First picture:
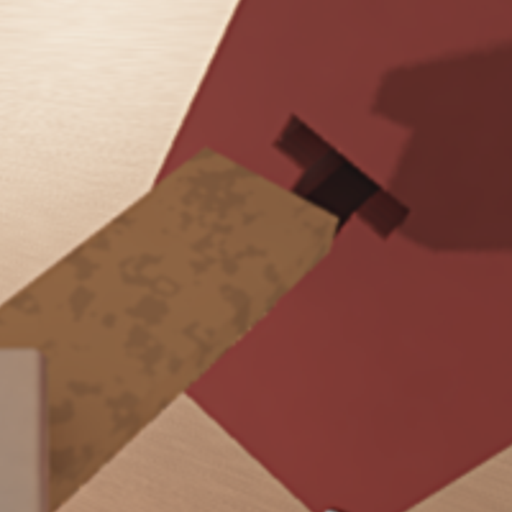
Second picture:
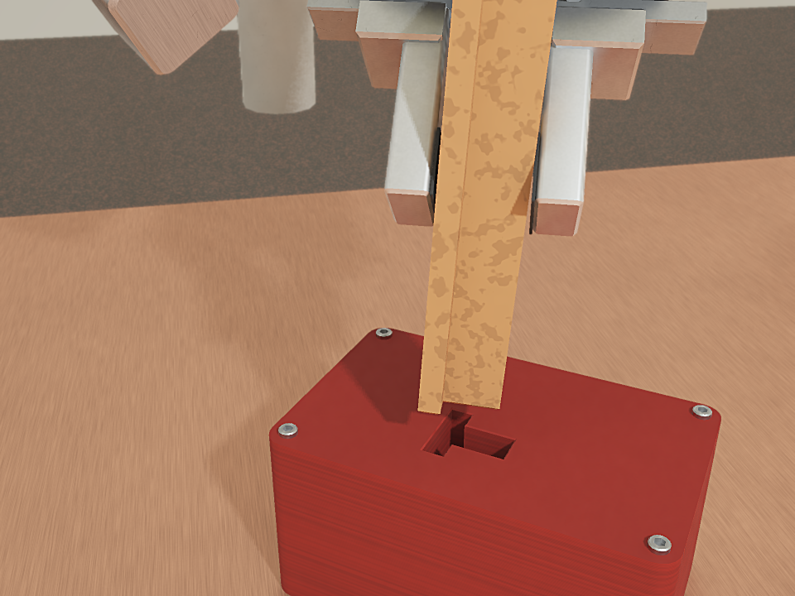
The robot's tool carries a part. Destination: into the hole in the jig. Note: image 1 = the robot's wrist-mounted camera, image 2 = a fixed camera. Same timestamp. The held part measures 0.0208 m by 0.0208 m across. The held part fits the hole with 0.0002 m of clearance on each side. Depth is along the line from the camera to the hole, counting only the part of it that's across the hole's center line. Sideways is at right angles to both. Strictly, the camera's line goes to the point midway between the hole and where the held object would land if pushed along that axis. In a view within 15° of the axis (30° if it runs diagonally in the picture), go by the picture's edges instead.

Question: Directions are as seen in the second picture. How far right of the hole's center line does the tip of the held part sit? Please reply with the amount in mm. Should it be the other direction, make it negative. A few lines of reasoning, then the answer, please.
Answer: Leading end at (461, 396), hole at (472, 438)
Gap along the axis ≈ 13.8 mm
Pushed straight in, it lands at (459, 438)
Its miss has a component of 13.0 px left
Scale that way ≈ 3.64 px/mm
Offset = 13.0 / 3.64 = 3.6 mm
Answer: -3.6

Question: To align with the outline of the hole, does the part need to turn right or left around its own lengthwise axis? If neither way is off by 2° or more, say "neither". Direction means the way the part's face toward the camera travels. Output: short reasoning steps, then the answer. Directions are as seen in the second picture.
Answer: Across its leading end, its midline runs from (427, 392) to (495, 401)
Matched to the hole, that would run from (430, 386) to (493, 407)
So it's rolled about 17° right
Answer: Left

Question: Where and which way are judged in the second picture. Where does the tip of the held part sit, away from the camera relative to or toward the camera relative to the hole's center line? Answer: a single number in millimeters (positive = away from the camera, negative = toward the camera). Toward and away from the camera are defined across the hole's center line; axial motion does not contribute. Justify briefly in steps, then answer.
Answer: The second picture: leading end at (461, 396), hole at (472, 438)
The first picture: leading end at (263, 235), hole at (315, 210)
Let g be the gap along the axis, d the offset away from the second picture's camera, and s the offset to the right in the second picture
s ≈ -3.6 mm
In the second picture it looks 10.8 mm out along the axis: 0.8 g + 0.6 d + 0.01 s = 10.8
In the first picture it looks 7.3 mm out along the axis: 0.68 g - 0.37 d + 0.63 s = 7.3
Solving: g = 13.8 mm, d = -0.4 mm
Answer: -0.4

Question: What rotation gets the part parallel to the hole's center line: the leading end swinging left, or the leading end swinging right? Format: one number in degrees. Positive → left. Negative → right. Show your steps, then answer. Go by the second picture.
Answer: Leading end at (461, 396)
50 mm back along its center line: (480, 228)
If it were straight, that would be at (468, 225)
The difference has a component of 12.5 px right
At about 4.15 px/mm, that's 12.5 / 4.15 = 3.0 mm
Its back end leans asin(3.0 / 50) = 3° that way, so its leading end points left
Answer: -3

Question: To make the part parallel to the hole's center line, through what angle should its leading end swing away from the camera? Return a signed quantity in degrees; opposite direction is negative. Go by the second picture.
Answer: -2

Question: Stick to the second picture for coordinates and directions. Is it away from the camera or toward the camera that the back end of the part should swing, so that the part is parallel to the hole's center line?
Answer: Away
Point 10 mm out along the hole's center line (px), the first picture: (278, 243)
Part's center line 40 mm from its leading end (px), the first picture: (64, 409)
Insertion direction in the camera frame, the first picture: [0.67, -0.55, 0.50]
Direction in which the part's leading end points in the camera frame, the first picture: [0.69, -0.58, 0.44]
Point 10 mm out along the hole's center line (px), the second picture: (474, 408)
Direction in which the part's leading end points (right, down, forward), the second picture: [-0.06, 0.87, 0.49]
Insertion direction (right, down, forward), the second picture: [0.00, 0.89, 0.47]
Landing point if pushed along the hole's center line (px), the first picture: (316, 189)

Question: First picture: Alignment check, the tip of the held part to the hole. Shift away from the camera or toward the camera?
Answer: Away
